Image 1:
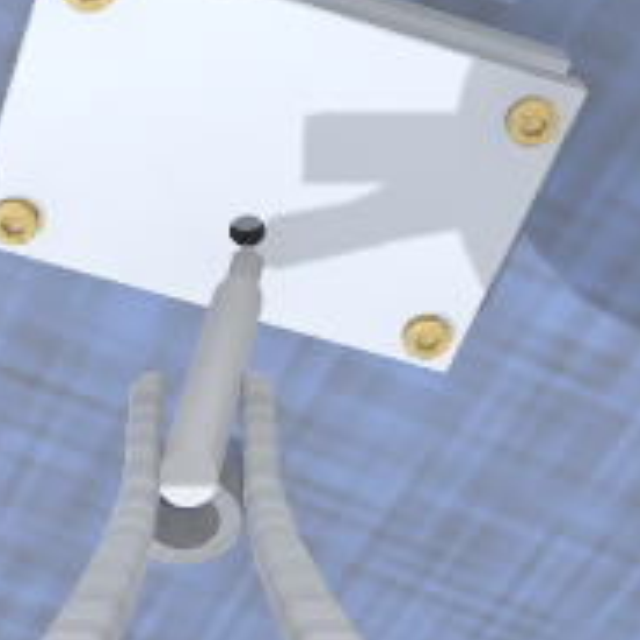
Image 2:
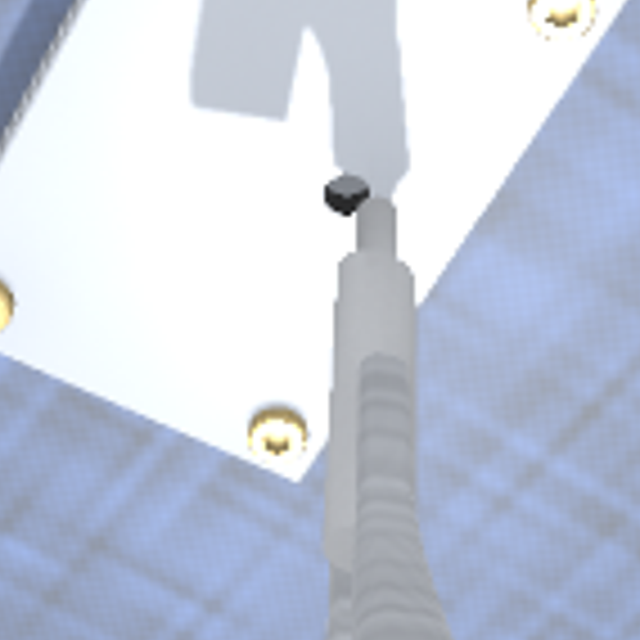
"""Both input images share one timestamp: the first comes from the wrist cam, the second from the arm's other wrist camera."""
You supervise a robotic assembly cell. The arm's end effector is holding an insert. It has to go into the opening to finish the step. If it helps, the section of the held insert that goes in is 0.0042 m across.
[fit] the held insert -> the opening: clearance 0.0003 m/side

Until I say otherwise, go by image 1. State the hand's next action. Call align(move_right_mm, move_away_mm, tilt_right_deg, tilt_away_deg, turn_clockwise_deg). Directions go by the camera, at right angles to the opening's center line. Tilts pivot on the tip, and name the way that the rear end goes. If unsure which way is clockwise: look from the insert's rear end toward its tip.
align(0.1, -3.2, 11, 0, 0)
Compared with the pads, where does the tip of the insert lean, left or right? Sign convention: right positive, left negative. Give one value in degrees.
11
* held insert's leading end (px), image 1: [248, 261]
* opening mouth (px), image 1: [247, 231]
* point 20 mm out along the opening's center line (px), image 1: [252, 319]
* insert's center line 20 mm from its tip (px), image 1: [221, 354]
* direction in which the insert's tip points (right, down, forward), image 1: [0.18, -0.45, 0.87]
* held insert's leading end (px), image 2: [377, 212]
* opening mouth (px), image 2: [346, 195]
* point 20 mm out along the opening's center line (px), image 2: [343, 307]
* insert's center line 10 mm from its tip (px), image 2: [376, 282]
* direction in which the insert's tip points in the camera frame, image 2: [0.02, -0.60, 0.80]
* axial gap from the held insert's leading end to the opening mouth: 2.4 mm
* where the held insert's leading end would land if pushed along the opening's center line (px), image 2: [377, 199]
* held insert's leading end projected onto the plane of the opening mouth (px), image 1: [247, 251]
